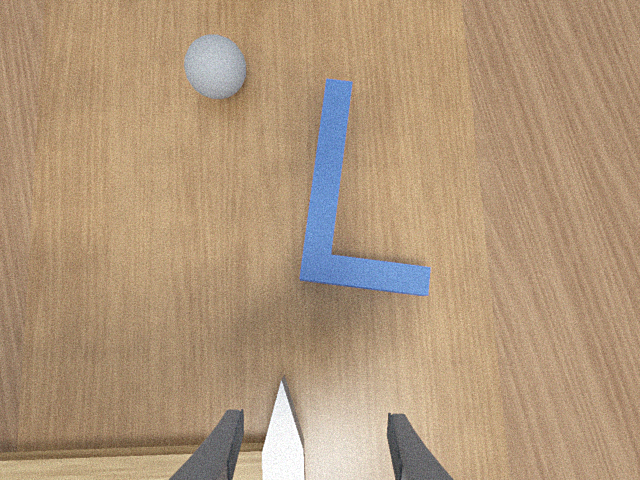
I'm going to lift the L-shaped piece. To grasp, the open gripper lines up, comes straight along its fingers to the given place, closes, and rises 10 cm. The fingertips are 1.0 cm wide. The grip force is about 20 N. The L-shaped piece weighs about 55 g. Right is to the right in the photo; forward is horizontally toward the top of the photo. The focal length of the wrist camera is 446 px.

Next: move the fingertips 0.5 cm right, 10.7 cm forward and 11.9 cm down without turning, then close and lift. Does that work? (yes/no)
yes

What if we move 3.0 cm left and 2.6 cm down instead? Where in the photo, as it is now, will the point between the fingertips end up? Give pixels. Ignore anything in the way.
[245, 407]

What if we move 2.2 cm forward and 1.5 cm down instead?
[315, 354]

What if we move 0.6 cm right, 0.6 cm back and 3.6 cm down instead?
[330, 416]

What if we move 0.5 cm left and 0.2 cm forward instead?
[301, 415]

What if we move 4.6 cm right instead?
[441, 422]

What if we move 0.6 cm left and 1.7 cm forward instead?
[300, 374]
